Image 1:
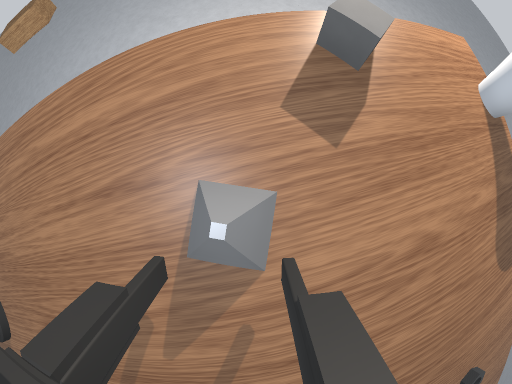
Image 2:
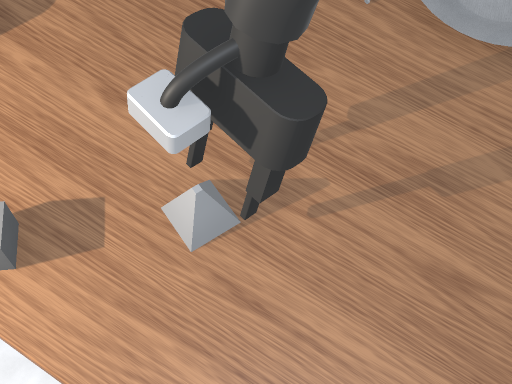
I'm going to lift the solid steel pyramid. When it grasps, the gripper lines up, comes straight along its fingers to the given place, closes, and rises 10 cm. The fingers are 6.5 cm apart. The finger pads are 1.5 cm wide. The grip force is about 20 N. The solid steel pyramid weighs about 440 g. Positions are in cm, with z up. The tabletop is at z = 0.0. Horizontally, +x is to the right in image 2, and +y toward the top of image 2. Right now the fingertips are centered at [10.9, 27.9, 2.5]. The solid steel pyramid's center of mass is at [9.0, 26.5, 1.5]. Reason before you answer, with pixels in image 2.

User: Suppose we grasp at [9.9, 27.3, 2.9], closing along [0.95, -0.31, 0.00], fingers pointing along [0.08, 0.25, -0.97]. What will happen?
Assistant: Open fingertips: [174, 182] and [243, 202]
Their height above the table: 2.9 cm
Way in: clear.
The fingers overlap it by 2.5 cm from their tips.
They meet a corner or a slope.
That's too steep for friction to hold.
Answer: It slips out of the fingers as they lift.
